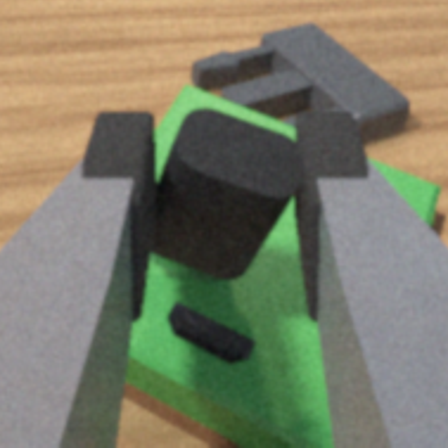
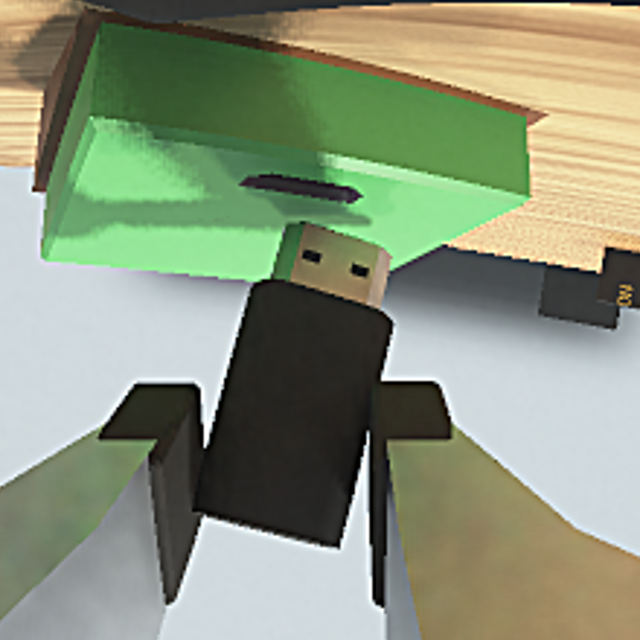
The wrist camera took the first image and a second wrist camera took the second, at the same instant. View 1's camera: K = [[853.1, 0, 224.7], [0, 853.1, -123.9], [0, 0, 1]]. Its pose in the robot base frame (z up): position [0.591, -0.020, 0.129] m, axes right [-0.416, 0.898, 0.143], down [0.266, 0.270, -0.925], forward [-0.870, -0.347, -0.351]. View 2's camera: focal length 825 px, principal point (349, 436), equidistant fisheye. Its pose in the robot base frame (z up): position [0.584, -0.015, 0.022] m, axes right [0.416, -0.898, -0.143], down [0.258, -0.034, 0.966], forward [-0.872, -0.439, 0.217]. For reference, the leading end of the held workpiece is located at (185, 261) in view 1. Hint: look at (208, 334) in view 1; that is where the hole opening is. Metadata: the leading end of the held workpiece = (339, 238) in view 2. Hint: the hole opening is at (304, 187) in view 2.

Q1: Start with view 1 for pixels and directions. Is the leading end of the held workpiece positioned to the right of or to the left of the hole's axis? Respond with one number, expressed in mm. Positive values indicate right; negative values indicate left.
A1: -3.2

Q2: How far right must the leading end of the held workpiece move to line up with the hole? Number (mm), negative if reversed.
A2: 3.2

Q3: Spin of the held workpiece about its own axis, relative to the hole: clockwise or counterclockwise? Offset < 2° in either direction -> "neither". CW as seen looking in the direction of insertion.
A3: counterclockwise

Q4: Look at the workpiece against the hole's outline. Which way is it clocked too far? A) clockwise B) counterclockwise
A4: B

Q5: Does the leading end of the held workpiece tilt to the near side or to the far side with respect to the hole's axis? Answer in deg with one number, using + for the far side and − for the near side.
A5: 6.8

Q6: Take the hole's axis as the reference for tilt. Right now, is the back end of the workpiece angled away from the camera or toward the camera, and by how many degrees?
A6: Toward the camera, 6.8 degrees

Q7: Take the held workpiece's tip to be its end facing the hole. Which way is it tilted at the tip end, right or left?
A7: left

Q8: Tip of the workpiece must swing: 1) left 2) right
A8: 2

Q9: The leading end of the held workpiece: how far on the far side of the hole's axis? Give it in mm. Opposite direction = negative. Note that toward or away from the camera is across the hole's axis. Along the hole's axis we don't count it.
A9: 10.5

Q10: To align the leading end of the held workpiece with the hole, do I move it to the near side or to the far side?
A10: near side
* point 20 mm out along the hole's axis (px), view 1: (206, 270)
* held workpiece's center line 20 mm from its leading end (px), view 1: (212, 208)
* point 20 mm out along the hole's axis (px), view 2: (302, 358)
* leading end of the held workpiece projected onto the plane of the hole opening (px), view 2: (339, 217)
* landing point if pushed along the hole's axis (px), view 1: (185, 270)

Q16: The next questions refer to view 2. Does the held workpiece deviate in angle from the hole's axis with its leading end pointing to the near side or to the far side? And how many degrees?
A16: 5.4° to the far side

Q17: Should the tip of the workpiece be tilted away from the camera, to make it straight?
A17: No

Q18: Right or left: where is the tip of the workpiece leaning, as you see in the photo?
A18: right

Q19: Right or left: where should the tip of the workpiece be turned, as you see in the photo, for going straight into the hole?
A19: left
